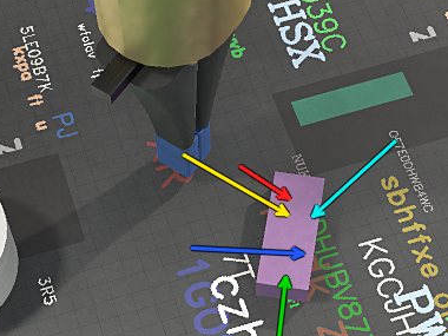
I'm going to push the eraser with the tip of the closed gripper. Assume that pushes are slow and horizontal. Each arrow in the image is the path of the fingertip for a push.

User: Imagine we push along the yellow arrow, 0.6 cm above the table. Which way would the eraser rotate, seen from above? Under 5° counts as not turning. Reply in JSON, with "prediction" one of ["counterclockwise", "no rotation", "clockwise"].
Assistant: {"prediction": "clockwise"}

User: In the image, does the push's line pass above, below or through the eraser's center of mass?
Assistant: Above it

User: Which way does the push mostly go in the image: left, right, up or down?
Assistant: right

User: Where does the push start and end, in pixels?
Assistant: From (184, 155) to (287, 214)
